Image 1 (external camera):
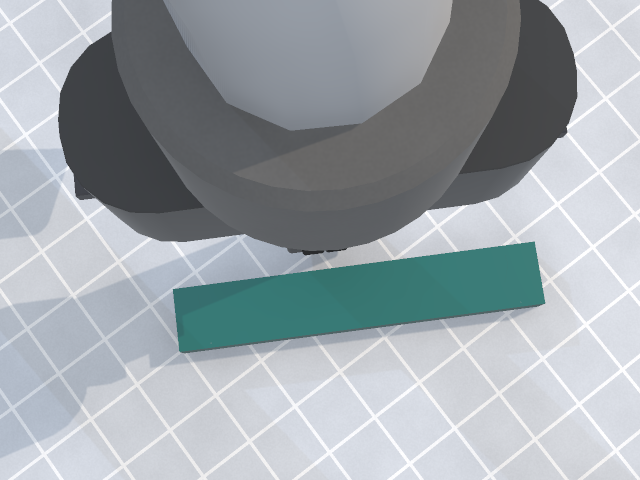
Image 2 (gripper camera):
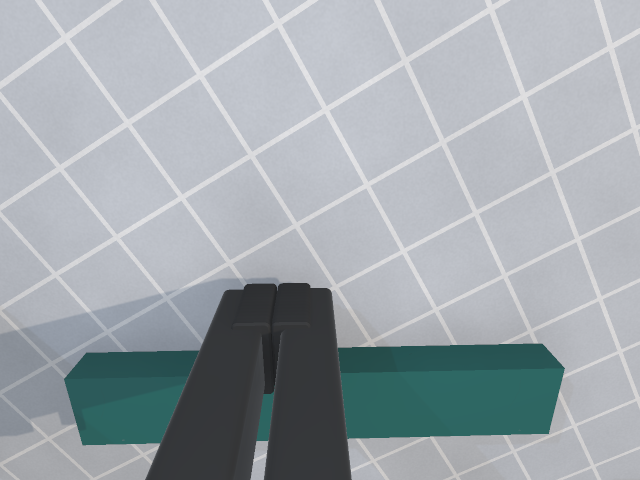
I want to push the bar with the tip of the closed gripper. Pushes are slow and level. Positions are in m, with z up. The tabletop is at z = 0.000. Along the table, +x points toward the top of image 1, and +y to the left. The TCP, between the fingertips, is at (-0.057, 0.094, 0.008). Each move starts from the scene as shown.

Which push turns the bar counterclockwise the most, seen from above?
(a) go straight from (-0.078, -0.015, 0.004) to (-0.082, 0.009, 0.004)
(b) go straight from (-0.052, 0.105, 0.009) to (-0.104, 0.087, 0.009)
(b)

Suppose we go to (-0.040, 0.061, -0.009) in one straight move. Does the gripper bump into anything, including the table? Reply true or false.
true

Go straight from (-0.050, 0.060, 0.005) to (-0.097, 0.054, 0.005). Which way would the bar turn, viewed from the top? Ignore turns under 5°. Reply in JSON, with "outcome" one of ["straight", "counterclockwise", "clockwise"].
{"outcome": "clockwise"}

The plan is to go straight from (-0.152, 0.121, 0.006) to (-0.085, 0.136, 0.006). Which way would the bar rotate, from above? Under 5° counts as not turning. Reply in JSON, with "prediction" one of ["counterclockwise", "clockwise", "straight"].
{"prediction": "clockwise"}

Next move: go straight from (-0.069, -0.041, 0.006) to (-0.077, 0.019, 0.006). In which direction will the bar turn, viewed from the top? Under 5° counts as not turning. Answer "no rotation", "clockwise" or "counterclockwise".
no rotation

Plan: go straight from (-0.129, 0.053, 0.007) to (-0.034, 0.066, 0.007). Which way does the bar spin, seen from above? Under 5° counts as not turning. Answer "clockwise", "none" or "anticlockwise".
anticlockwise

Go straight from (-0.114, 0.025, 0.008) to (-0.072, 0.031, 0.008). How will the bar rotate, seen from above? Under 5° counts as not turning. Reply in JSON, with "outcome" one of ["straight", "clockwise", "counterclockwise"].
{"outcome": "counterclockwise"}

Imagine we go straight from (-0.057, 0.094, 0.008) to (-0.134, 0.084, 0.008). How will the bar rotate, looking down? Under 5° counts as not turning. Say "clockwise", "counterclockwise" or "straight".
counterclockwise

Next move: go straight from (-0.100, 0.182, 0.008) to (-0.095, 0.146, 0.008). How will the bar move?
It slides along with almost no turn.

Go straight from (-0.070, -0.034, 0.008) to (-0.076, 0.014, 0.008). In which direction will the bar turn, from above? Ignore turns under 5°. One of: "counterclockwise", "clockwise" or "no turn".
no turn
